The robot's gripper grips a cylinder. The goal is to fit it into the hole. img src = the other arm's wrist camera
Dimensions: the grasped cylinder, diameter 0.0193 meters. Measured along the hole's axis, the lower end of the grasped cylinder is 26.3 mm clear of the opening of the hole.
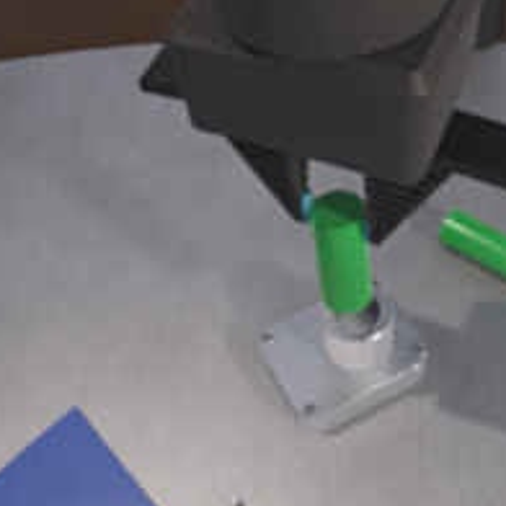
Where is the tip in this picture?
(346, 294)
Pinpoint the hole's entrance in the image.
(356, 310)
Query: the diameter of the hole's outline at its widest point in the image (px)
49
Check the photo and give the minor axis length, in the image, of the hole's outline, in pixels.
41
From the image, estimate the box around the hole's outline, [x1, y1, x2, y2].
[332, 289, 380, 331]
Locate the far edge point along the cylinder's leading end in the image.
(345, 276)
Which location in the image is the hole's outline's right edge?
(380, 308)
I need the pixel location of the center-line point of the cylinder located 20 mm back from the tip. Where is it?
(342, 258)
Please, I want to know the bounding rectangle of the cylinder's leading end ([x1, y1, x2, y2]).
[321, 275, 371, 313]
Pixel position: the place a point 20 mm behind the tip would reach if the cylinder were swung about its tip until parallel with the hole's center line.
(344, 265)
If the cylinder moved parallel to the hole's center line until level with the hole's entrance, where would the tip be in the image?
(348, 328)
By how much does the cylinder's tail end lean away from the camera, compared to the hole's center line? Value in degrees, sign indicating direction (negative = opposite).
8
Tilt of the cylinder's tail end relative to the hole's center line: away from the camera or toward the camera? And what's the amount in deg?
8° away
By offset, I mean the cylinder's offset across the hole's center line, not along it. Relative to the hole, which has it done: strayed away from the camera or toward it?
toward
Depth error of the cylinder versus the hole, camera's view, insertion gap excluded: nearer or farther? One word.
nearer
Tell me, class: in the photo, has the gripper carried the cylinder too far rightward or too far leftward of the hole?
It has carried it too far leftward.
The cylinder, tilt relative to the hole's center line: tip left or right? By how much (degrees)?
2° right
